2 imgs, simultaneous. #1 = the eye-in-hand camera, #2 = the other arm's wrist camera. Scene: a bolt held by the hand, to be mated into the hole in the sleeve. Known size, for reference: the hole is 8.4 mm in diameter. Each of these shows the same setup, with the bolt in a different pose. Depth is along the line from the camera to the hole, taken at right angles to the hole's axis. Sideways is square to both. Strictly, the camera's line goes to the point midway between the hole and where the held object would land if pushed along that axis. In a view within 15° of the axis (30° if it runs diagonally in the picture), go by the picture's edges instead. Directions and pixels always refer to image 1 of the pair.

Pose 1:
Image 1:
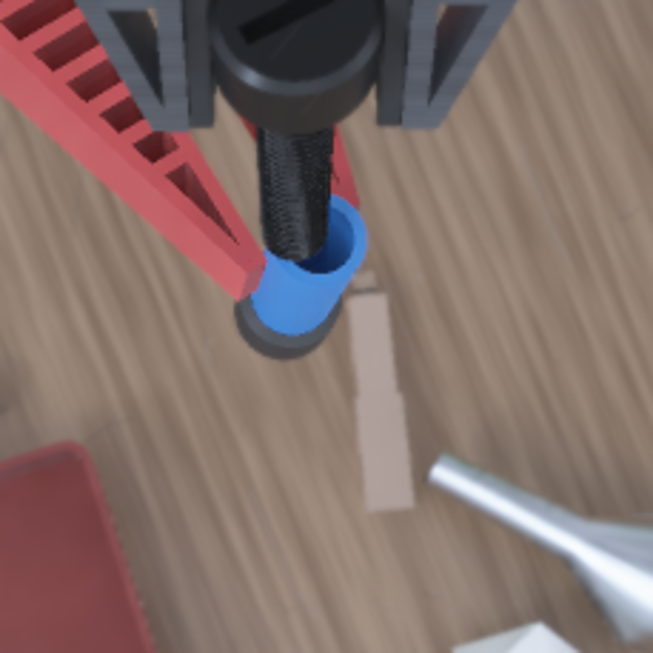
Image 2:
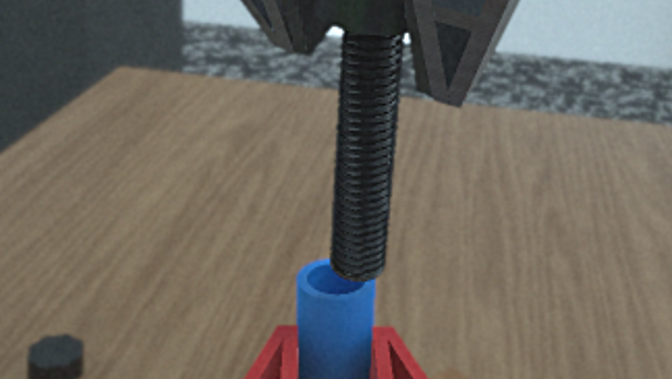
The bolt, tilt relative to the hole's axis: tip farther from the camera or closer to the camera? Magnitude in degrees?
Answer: 5° closer
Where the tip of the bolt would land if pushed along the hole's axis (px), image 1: [290, 238]
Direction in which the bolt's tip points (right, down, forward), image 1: [0.06, 0.19, 0.98]

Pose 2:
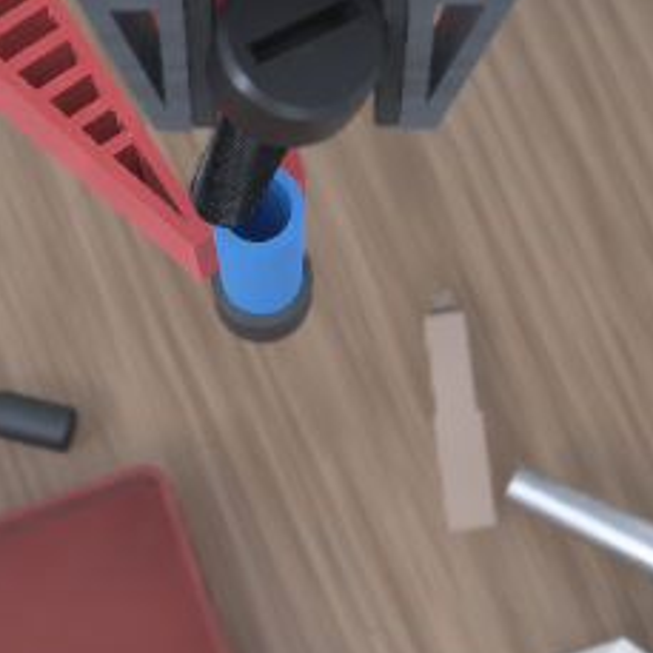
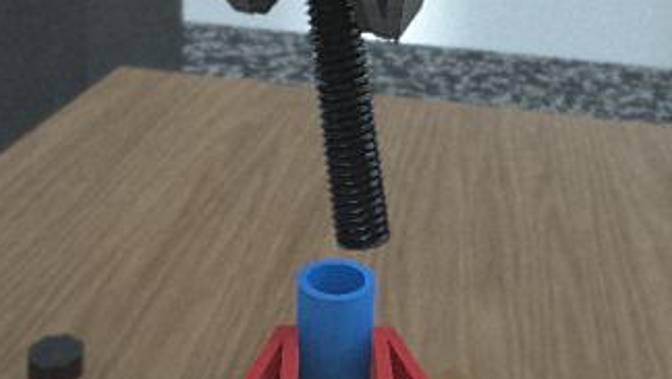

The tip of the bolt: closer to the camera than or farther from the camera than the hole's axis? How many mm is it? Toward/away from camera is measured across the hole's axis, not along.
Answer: 0.3 mm closer

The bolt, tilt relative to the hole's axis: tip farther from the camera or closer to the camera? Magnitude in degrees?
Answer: 3° farther
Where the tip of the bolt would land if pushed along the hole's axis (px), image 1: [225, 214]
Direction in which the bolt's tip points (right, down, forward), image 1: [-0.13, 0.06, 0.99]
